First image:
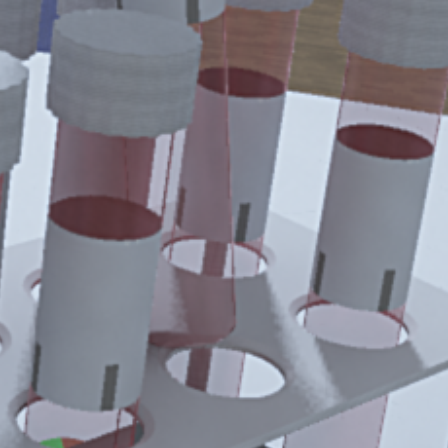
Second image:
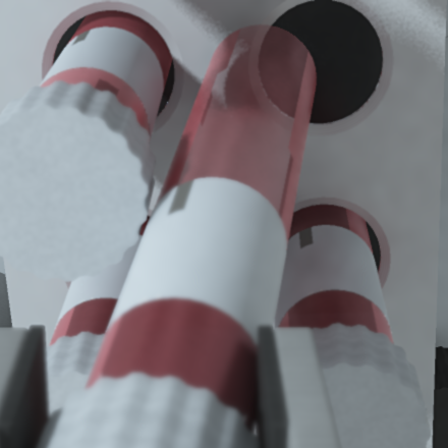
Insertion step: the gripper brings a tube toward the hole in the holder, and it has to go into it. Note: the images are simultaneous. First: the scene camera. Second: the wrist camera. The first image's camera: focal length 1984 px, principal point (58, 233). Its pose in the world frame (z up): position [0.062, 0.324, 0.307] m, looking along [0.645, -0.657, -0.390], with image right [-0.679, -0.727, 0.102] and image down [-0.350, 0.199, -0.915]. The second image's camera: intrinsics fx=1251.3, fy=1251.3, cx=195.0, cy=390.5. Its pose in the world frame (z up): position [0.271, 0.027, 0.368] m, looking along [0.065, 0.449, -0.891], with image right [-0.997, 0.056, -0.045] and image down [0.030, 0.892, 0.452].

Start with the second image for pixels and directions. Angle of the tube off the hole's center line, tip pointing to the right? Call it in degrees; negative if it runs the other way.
+6
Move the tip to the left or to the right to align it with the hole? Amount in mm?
Right, 9.9 mm
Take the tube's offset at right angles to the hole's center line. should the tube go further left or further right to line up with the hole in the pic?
further right
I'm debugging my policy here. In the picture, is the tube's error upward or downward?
Downward
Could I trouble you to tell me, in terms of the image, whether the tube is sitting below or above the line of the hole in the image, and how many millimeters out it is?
Below, 1.3 mm
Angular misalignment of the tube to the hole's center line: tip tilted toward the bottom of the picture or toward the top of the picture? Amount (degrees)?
Up, 8°
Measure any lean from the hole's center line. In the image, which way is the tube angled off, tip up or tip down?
Tip up
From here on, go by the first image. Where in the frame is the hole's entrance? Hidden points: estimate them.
(226, 364)
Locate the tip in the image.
(185, 328)
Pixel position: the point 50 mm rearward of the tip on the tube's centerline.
(172, 66)
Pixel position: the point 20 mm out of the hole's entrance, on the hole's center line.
(241, 262)
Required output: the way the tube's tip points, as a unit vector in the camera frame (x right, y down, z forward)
[0.07, 0.91, 0.40]
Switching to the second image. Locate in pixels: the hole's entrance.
(320, 65)
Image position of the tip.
(262, 76)
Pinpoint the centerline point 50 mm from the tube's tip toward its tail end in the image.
(225, 207)
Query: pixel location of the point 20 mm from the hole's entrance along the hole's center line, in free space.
(326, 93)
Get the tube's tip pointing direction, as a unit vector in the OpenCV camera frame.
[0.14, -0.57, 0.81]
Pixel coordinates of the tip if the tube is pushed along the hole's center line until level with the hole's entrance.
(262, 72)
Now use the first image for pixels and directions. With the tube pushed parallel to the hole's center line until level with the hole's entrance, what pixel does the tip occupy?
(183, 344)
